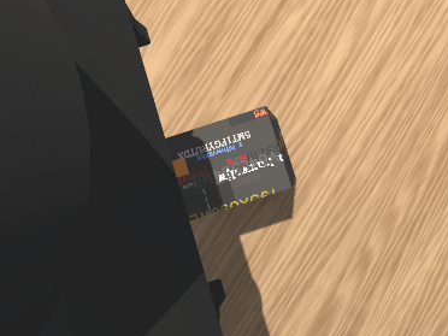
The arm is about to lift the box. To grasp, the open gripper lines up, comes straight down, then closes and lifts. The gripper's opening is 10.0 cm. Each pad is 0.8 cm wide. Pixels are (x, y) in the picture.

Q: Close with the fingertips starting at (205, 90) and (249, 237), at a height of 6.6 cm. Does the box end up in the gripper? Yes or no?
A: Yes
